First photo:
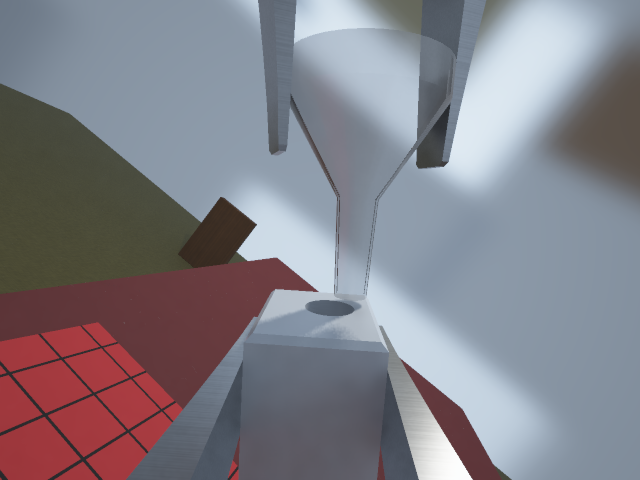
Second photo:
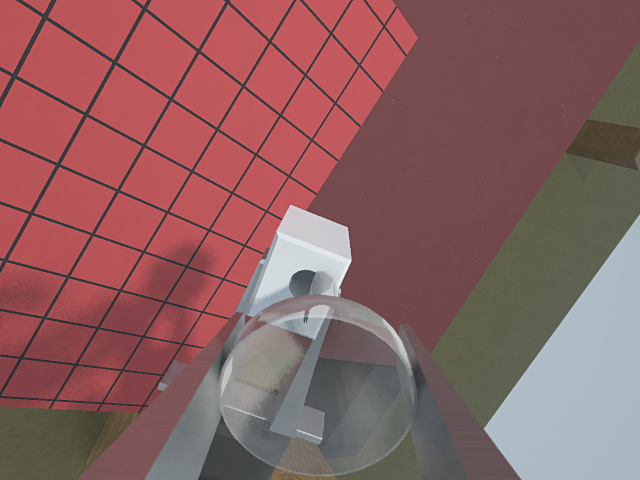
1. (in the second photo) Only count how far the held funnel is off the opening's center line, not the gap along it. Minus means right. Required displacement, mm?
8 mm
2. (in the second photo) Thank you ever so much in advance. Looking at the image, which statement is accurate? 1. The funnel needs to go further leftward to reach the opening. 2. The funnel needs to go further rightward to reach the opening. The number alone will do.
1
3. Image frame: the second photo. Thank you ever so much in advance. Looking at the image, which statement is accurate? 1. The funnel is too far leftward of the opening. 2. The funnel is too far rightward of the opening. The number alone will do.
2
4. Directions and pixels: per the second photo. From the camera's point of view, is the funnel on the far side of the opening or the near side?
The near side
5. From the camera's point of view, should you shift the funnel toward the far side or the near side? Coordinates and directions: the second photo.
The far side
